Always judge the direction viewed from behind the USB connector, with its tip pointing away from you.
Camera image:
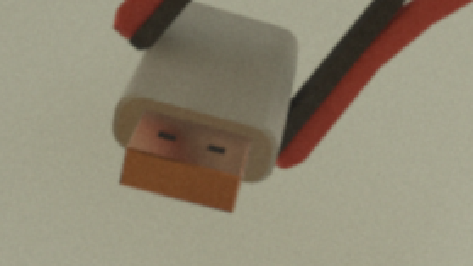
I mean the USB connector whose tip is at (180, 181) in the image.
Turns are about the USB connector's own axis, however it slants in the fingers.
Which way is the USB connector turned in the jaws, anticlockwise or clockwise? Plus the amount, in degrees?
Clockwise, 28 degrees

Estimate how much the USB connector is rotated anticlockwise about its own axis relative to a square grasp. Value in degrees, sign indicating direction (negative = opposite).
-28
